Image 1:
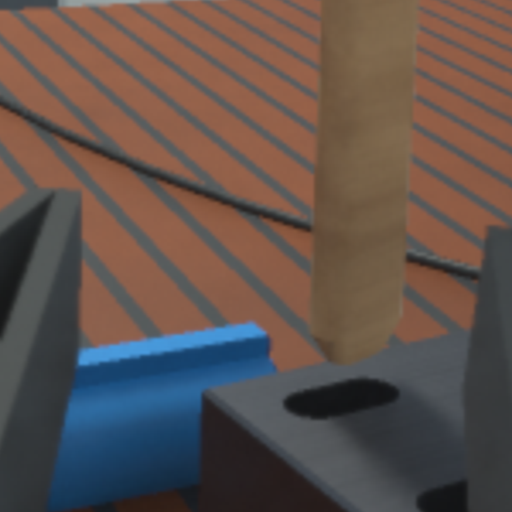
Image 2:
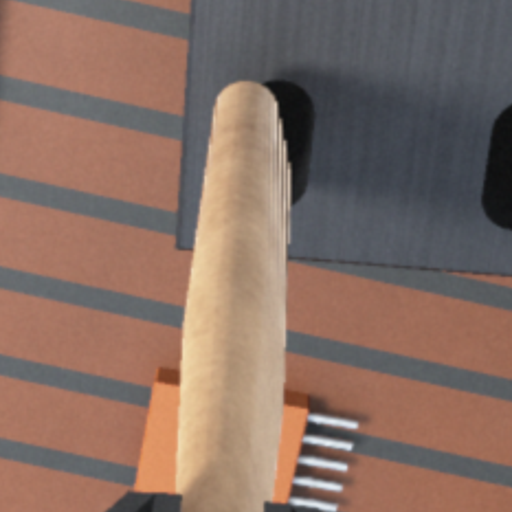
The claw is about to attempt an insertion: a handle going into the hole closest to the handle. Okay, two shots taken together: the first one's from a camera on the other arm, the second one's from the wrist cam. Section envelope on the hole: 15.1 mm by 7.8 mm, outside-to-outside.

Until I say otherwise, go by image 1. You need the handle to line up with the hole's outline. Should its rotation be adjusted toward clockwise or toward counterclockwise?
It should be adjusted toward clockwise.
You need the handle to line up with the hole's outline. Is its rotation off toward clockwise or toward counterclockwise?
It's off toward counterclockwise.
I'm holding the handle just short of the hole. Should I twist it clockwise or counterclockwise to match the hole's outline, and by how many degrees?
Clockwise, 16 degrees.
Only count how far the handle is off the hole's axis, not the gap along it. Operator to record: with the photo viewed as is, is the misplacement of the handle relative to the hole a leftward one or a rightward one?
Rightward
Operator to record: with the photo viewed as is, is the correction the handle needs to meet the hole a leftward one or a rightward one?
Leftward
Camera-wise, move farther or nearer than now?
Nearer
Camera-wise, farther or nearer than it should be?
Farther
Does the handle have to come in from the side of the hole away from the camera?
Yes
